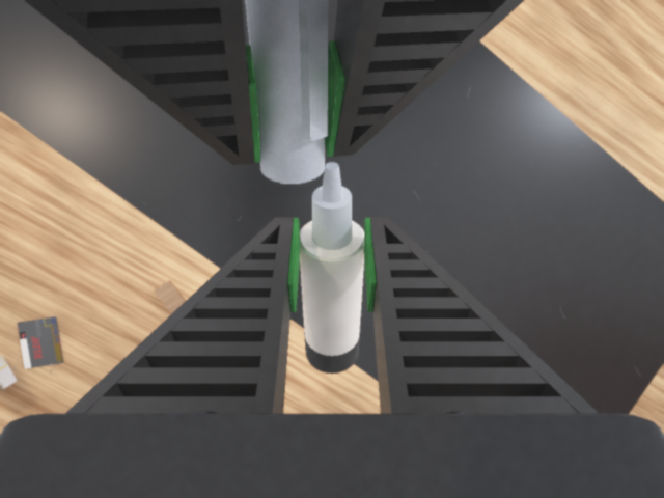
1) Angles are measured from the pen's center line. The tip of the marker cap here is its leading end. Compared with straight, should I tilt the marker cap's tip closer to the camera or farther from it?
Farther from the camera.
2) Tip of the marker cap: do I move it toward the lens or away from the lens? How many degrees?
Away from the lens, 5.5°
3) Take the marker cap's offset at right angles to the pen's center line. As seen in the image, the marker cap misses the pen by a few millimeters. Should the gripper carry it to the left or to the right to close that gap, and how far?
To the right, 8.5 mm
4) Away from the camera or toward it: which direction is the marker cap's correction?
Away from the camera.
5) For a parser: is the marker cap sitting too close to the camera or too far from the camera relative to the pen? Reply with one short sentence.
It is too close to the camera.
